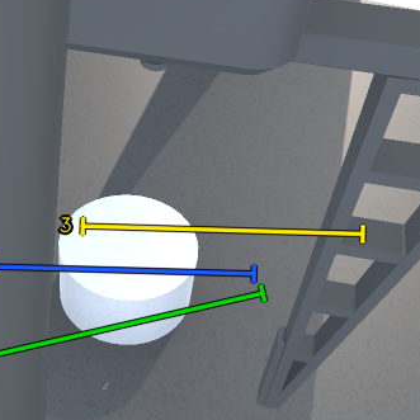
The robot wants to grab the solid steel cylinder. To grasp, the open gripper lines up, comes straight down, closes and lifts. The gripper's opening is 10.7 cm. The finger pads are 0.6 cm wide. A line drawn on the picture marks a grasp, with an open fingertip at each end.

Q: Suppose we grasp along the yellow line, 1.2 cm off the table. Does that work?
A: No
